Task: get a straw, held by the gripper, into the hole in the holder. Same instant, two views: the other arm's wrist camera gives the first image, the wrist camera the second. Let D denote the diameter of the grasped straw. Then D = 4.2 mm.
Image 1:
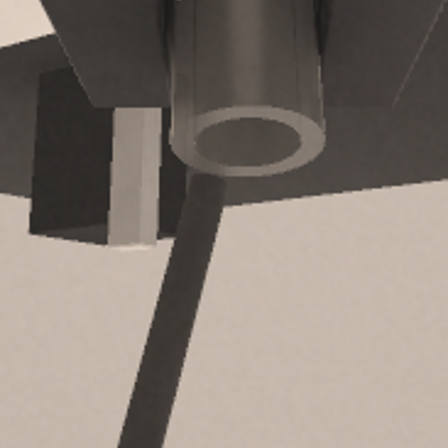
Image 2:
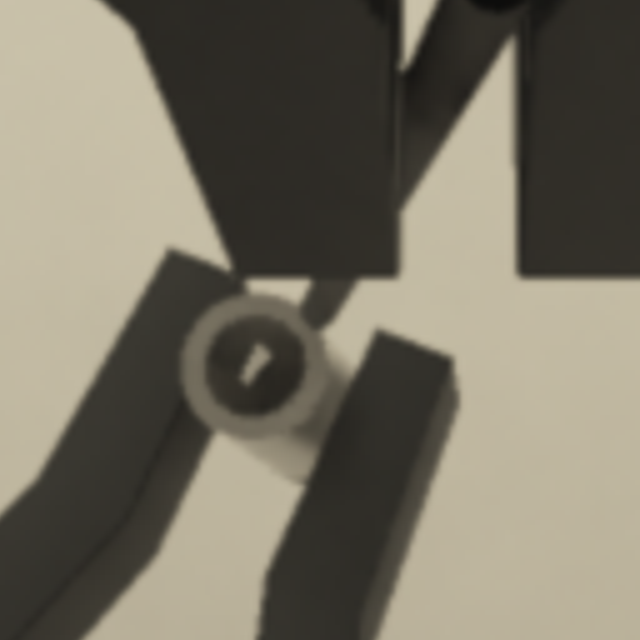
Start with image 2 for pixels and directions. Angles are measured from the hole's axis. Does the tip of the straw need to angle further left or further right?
Further right
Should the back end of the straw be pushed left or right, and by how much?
Left, 13°
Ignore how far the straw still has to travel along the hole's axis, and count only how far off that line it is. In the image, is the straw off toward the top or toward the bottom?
Top
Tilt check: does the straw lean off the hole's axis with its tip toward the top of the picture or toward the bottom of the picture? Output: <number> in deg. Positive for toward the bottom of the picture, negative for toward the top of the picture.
-5
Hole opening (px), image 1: [248, 143]
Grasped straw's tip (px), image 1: [209, 182]
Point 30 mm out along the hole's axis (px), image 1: [257, 445]
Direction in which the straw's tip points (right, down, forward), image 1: [0.21, -0.83, 0.52]
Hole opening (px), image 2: [255, 366]
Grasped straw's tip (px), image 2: [318, 310]
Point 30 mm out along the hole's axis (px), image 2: [192, 309]
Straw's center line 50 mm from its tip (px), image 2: [350, 250]
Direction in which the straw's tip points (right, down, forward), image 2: [-0.15, 0.15, 0.98]
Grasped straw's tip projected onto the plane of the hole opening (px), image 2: [319, 311]
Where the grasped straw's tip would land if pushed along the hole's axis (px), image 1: [209, 177]
